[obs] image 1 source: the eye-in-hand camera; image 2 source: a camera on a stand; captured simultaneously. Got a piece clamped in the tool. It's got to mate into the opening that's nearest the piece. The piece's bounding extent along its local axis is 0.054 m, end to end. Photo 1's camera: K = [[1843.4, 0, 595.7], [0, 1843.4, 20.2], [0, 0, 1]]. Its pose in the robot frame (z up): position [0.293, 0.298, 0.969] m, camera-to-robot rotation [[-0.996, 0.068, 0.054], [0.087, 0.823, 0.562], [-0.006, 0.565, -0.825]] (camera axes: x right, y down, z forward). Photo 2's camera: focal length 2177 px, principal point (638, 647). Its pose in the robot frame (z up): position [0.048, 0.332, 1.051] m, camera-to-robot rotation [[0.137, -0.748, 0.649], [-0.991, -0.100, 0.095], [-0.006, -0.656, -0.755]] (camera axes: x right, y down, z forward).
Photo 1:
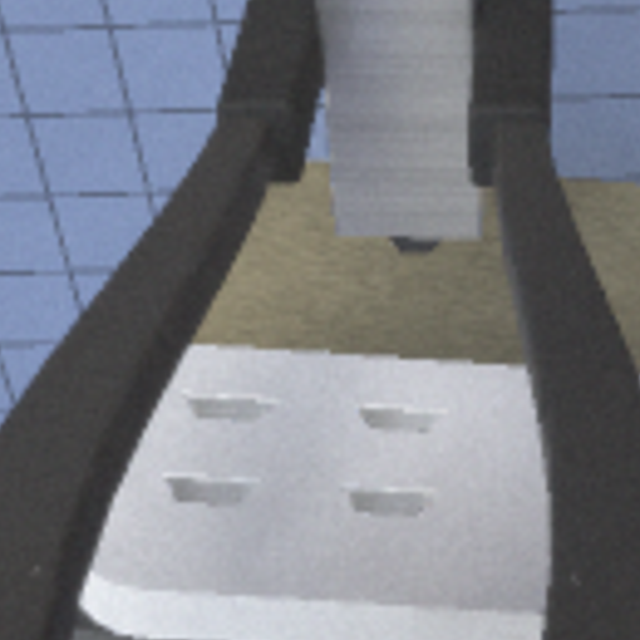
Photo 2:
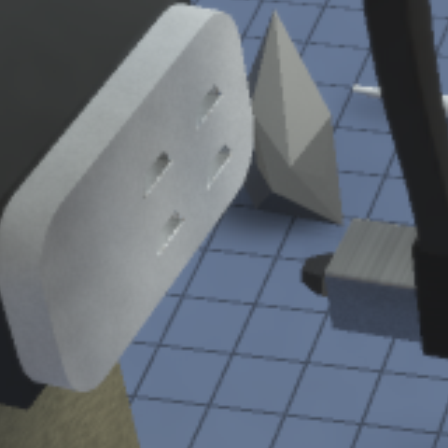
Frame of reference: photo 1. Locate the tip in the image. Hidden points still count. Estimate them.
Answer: (415, 247)

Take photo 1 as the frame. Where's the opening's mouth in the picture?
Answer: (399, 418)

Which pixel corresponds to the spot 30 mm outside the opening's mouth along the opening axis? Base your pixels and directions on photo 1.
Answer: (407, 220)

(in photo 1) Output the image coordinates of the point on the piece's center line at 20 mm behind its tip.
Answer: (407, 99)

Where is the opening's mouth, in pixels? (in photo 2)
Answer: (169, 230)

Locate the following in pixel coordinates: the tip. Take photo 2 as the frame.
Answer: (304, 267)

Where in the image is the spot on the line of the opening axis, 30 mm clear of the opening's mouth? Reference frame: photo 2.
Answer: (332, 264)

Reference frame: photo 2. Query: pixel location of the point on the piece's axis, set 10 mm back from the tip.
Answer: (361, 276)

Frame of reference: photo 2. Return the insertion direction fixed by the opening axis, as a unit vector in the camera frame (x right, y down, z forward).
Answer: [-0.95, -0.23, 0.21]

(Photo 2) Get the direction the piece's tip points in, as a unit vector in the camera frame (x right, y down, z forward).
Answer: [-0.97, -0.17, 0.16]

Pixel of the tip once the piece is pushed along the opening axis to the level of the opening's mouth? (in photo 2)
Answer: (167, 238)

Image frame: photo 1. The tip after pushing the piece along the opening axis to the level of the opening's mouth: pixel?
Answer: (408, 412)

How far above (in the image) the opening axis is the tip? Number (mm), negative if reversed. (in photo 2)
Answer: -1.4

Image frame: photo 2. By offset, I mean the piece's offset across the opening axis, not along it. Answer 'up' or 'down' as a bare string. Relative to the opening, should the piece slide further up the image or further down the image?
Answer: up

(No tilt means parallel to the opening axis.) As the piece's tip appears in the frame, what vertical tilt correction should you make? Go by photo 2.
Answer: Tip tilted up

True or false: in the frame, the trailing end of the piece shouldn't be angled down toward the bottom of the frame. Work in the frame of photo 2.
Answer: False

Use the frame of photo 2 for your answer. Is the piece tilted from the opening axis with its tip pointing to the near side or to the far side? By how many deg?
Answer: near side, 3.0°

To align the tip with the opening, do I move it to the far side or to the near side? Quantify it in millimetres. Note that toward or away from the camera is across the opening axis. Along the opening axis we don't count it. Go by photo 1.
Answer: near side, 1.0 mm

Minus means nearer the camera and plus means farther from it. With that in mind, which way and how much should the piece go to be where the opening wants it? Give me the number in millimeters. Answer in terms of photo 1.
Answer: -1.0 mm
